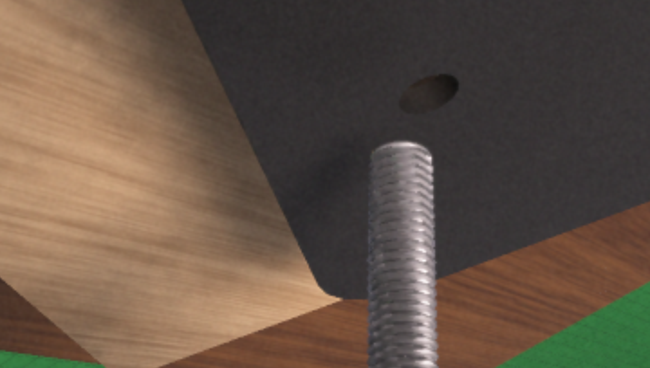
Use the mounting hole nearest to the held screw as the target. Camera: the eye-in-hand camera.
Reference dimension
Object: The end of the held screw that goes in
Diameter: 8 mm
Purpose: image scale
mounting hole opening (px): (429, 94)
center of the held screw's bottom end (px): (400, 157)
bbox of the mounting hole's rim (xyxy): [398, 74, 459, 114]
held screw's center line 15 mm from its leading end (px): (401, 265)
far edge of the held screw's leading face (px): (406, 172)
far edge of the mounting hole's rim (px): (434, 109)
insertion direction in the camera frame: [-0.32, -0.80, 0.50]
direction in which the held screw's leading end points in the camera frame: [0.00, -0.83, 0.55]
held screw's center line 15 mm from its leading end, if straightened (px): (442, 261)
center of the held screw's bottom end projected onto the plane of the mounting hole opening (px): (377, 98)

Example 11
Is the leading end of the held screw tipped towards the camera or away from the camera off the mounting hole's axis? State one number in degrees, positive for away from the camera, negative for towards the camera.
6

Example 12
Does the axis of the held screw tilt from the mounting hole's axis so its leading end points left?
no

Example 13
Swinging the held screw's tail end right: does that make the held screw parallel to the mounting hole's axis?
yes

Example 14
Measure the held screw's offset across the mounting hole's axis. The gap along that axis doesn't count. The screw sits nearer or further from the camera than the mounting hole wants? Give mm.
Nearer, 4.0 mm.

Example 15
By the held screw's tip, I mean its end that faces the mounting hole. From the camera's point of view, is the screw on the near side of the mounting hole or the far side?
The near side.
